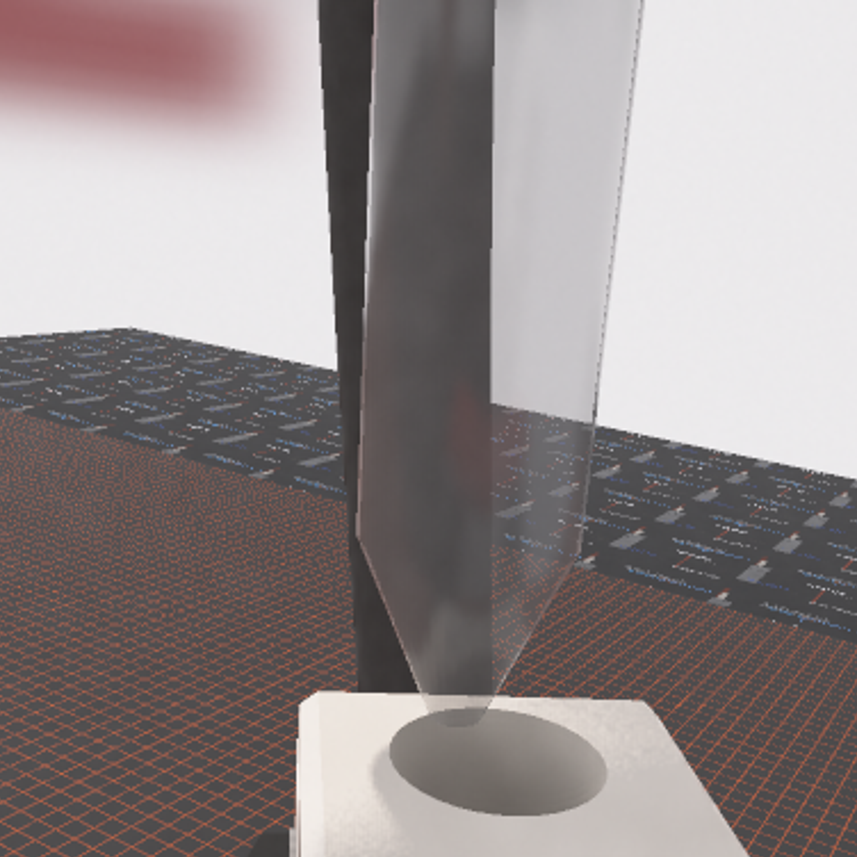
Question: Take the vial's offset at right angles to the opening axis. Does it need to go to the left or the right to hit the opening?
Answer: right
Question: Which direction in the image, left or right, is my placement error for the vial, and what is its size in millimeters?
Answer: Left, 5 mm
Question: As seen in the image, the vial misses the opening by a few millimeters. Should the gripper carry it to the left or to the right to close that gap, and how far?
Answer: To the right, 5 mm
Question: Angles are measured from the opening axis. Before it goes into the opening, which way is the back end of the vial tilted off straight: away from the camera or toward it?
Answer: The back end is tilted 2° toward the camera.
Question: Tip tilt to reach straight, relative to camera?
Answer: 2° toward the camera.
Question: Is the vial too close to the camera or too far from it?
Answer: Too far
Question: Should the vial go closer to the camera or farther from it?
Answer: Closer
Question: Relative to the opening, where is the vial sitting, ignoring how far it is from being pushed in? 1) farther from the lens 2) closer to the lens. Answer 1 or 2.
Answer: 1
